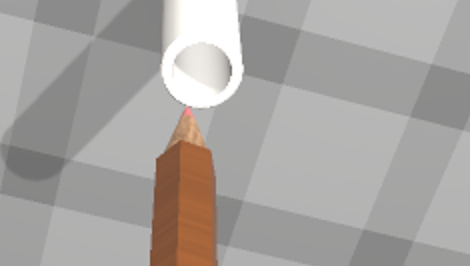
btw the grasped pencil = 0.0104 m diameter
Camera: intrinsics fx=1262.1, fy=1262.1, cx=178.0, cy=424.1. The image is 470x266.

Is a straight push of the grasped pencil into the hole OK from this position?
Not yet. Move the grasped pencil 2.7 mm right and 2.4 mm closer to the camera. Then slide it straight in.
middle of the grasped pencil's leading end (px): (187, 109)
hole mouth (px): (201, 71)
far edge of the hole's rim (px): (202, 99)
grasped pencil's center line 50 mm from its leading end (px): (184, 251)
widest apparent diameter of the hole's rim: 60 px
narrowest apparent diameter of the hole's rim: 57 px
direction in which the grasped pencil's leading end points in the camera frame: [0.01, -0.61, 0.79]
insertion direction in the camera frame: [0.00, -0.63, 0.77]
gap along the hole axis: 10.6 mm
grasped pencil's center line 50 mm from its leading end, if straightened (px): (189, 259)
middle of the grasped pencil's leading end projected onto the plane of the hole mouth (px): (187, 84)
